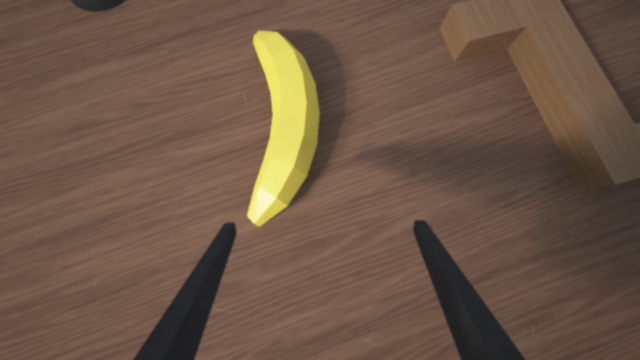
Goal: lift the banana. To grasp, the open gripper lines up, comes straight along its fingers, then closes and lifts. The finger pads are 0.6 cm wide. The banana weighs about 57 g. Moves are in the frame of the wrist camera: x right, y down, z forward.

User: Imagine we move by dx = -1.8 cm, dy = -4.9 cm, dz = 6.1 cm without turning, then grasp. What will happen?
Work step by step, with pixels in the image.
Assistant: Open fingertips: (238, 132) and (351, 130)
Their height above the table: 1.2 cm
Way in: clear.
The fingers overlap it by 2.1 cm from their tips.
Width at the pads: 2.9 cm
Once gripped, the pads press on it about 10° from head-on.
Weight: about 57 g
Center of mass: (286, 114)
The pads can hold that.
Answer: It's held firmly, and lifts cleanly.

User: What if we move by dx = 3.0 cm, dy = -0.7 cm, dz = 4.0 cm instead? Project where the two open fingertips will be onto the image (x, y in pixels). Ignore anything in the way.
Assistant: (312, 201) and (441, 199)

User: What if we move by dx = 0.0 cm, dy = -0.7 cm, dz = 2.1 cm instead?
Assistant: (249, 204) and (398, 202)

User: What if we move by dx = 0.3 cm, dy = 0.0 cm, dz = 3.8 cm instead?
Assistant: (263, 214) and (394, 212)

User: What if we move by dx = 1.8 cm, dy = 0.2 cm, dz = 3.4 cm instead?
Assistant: (290, 218) and (425, 216)

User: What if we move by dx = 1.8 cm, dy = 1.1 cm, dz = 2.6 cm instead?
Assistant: (288, 240) and (432, 238)

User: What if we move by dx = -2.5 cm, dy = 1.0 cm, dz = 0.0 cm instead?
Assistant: (173, 250) and (351, 248)
